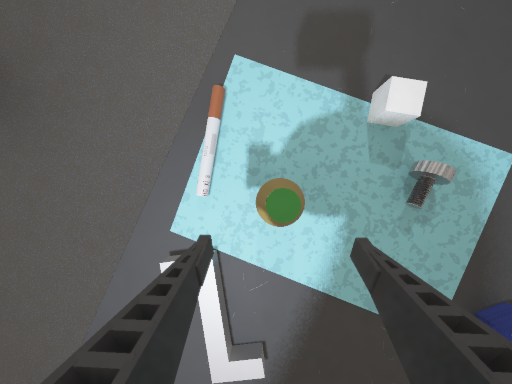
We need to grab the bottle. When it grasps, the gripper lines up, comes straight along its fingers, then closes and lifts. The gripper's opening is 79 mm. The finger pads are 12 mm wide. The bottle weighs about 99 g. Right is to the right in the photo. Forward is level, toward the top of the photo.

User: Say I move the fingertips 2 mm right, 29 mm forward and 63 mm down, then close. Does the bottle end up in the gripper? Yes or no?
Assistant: Yes
